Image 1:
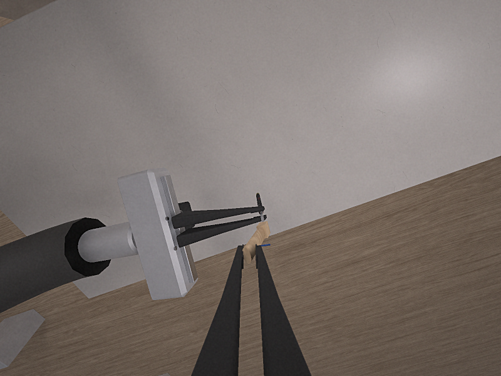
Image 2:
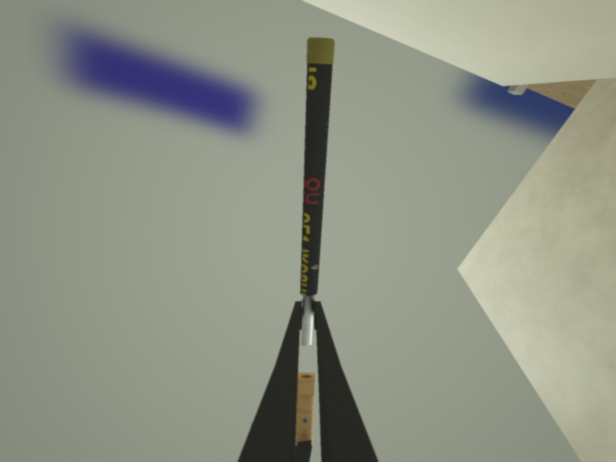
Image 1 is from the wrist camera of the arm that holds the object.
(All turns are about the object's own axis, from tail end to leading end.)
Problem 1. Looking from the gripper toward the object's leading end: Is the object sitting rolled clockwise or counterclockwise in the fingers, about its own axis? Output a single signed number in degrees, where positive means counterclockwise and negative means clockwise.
14.9
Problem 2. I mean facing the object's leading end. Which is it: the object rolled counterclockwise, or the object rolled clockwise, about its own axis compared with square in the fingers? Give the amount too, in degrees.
14.9° clockwise
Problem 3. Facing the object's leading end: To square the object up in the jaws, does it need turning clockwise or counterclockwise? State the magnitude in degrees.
14.9° counterclockwise
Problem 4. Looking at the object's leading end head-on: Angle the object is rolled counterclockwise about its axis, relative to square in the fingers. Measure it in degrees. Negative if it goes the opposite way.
-14.9
